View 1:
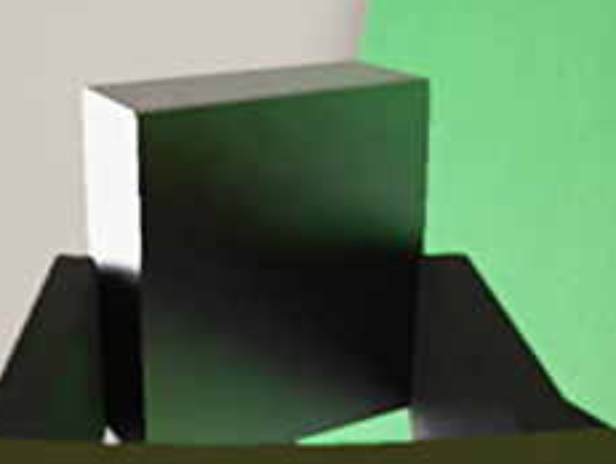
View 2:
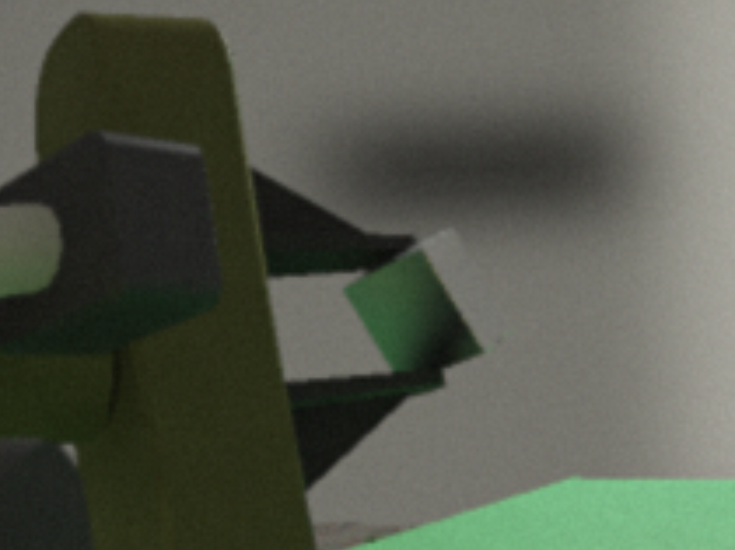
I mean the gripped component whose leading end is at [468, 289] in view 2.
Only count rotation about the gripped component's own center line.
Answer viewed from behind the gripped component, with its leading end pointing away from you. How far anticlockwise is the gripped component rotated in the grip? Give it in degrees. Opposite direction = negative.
-26

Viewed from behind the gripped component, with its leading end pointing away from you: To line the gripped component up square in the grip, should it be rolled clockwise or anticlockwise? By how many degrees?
26 degrees anticlockwise

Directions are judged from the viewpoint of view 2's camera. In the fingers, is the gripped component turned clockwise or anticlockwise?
anticlockwise

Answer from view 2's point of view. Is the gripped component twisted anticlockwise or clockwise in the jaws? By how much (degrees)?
26 degrees anticlockwise
